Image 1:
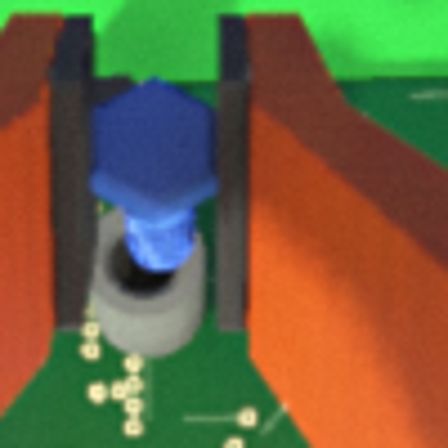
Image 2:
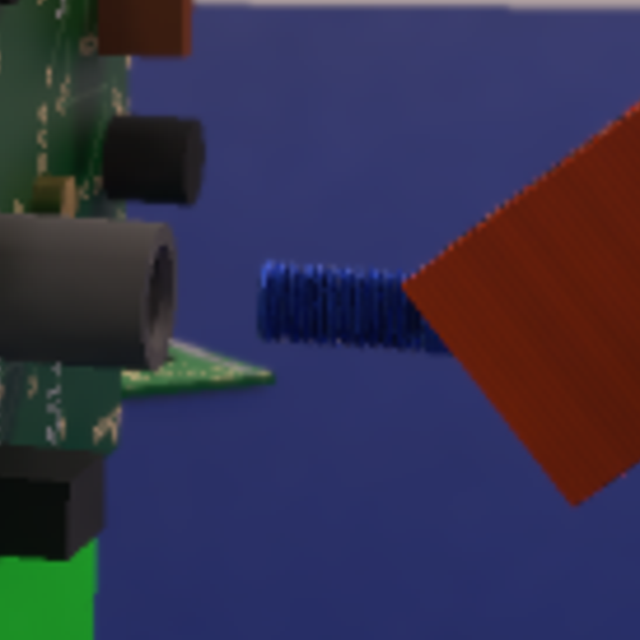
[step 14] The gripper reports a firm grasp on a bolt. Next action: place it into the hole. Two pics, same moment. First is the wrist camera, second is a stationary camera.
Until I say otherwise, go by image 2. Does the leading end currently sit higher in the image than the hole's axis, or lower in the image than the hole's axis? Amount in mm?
Higher, 0.3 mm
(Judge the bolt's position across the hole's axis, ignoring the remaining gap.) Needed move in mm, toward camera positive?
-1.9 mm
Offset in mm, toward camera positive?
1.9 mm
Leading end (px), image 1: [162, 237]
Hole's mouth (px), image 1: [144, 258]
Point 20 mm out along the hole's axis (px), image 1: [135, 187]
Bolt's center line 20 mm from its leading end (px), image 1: [155, 161]
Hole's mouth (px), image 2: [160, 297]
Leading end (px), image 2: [264, 301]
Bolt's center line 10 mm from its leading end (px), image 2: [403, 311]
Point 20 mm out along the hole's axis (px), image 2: [434, 317]
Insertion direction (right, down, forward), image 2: [-0.96, -0.06, 0.28]
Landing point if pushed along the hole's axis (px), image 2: [154, 293]
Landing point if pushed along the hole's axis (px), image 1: [164, 264]
